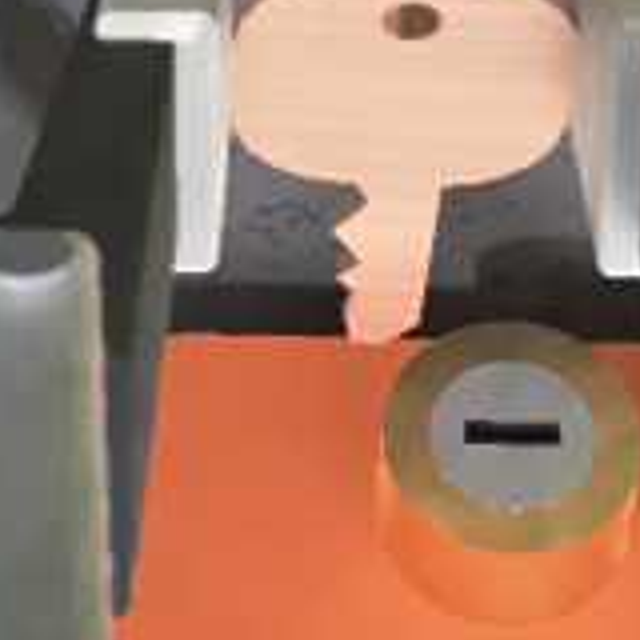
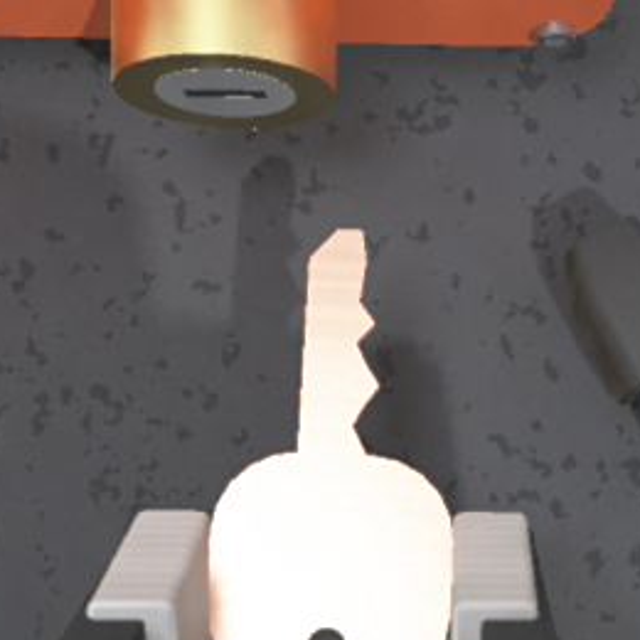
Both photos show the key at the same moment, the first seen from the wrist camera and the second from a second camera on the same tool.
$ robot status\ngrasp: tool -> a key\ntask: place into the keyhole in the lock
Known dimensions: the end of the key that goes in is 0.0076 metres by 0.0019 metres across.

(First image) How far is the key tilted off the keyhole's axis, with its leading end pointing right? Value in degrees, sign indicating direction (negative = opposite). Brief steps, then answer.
Leading end at [365, 332]
30 mm back along its center line: [397, 102]
If it were straight, that would be at [376, 84]
The difference has a component of 23.2 px right
At about 14.4 px/mm, that's 23.2 / 14.4 = 1.6 mm
Its tail end leans asin(1.6 / 30) = 3° that way, so its leading end points left
Final answer: -3
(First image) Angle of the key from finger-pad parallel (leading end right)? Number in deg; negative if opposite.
-3
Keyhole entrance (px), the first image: [512, 433]
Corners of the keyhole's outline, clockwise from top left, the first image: [463, 420], [560, 422], [561, 446], [464, 444]
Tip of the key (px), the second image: [351, 233]
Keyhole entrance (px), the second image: [225, 93]
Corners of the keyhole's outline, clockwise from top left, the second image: [182, 88], [264, 90], [267, 98], [186, 96]
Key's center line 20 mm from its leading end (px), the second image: [339, 434]
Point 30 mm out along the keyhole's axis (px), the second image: [224, 399]
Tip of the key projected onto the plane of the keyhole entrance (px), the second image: [351, 96]
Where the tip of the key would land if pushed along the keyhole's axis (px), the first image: [361, 427]
